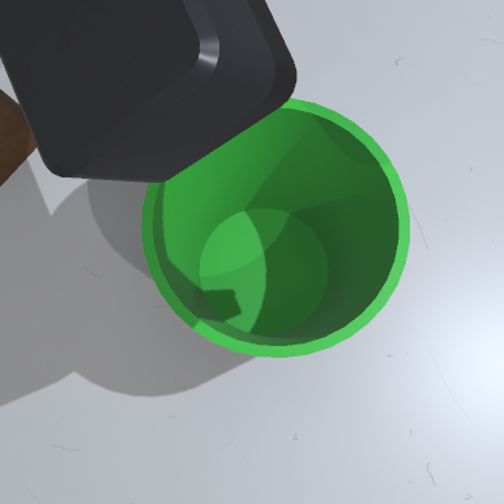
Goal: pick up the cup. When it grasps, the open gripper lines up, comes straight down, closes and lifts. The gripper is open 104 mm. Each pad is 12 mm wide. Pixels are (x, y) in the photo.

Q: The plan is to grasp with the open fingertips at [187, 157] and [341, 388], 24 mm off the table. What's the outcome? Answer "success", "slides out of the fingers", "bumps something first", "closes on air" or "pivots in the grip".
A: success
